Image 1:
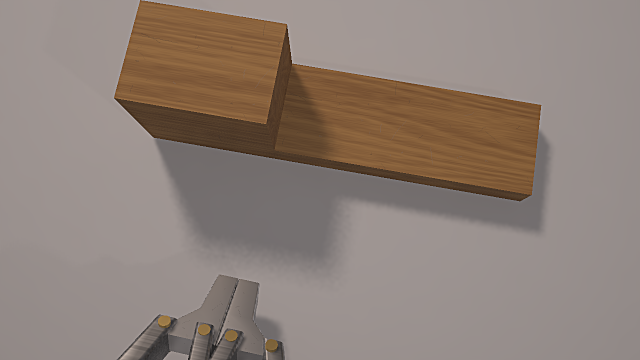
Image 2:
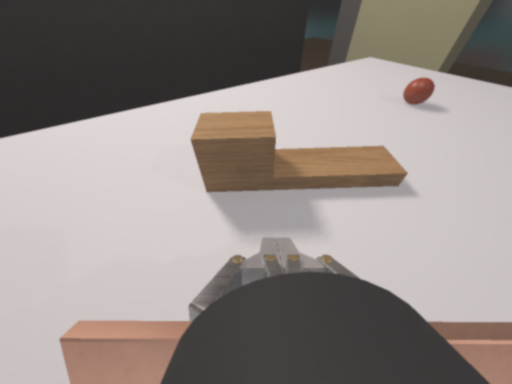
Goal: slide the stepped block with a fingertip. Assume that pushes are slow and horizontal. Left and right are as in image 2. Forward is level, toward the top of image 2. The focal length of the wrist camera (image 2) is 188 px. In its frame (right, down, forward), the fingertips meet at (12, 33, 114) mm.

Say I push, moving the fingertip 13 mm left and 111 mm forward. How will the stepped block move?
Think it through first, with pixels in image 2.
The push goes from (276, 246) to (255, 144).
In image 2, it goes mostly up.
The center of mass is at (272, 158). Projected to the push's height, it's at (272, 164).
The push's line passes left of the center of mass.
Pushing up, left of the center of mass, turns it clockwise.
Answer: It slides, and turns clockwise by about 30° (seen from above).

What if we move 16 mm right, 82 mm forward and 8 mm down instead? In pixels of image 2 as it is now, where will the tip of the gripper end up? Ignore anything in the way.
(286, 168)

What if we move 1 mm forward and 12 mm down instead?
(274, 254)
